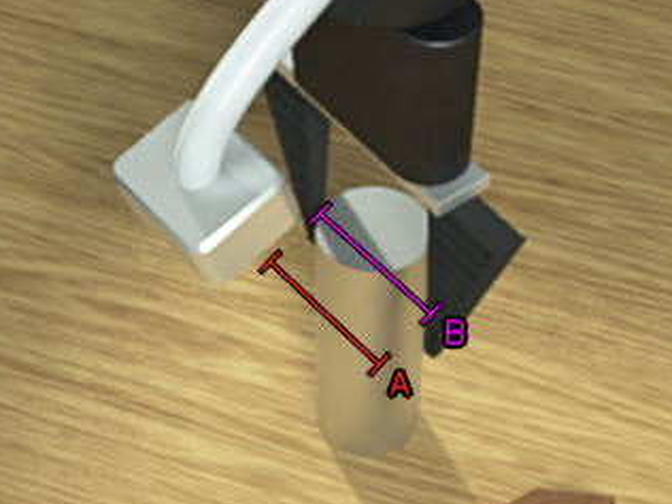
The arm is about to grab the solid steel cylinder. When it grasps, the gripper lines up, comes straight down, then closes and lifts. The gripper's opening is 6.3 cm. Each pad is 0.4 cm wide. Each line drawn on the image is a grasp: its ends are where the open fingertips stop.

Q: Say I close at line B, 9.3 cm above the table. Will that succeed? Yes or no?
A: Yes
